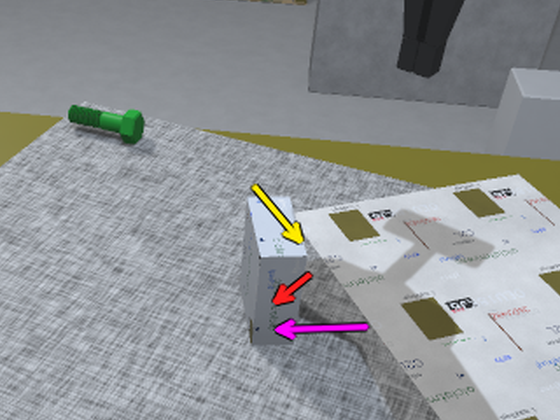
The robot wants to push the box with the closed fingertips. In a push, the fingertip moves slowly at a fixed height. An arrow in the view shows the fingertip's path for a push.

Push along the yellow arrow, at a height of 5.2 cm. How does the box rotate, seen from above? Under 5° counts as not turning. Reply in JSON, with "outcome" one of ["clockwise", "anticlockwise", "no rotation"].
{"outcome": "clockwise"}
